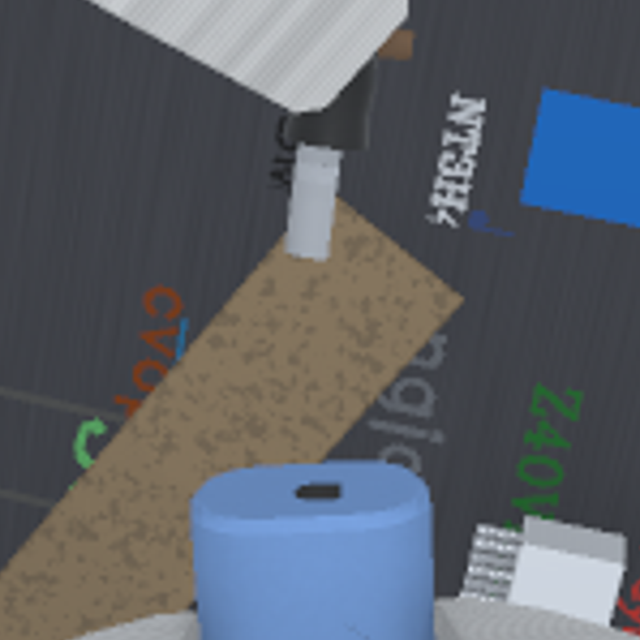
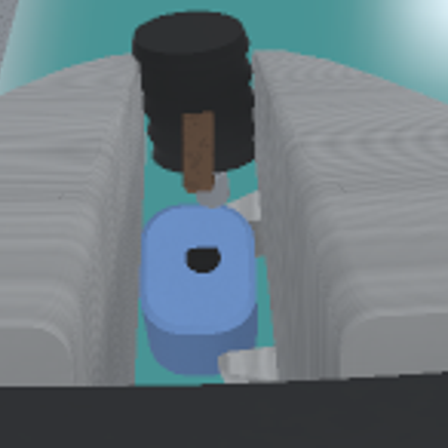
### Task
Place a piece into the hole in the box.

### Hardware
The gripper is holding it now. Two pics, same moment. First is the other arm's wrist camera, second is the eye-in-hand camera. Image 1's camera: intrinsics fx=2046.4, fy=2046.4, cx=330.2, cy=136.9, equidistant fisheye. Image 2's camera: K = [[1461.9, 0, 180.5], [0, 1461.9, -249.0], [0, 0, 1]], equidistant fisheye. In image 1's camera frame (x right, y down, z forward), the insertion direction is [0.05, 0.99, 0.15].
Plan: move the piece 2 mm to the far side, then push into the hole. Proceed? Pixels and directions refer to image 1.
No. Swing the piece's tail end 10 deg left and 3 deg to the near side, pivoting on its tip. Then make that move, and push it straight in.
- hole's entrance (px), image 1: (322, 491)
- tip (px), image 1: (311, 254)
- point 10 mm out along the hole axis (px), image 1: (316, 368)
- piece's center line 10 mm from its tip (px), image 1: (328, 123)
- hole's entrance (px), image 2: (203, 257)
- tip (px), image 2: (213, 195)
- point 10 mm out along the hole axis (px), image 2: (200, 227)
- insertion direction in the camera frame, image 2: [0.05, 0.67, 0.74]
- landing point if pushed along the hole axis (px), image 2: (217, 256)
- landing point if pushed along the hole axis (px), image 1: (324, 499)
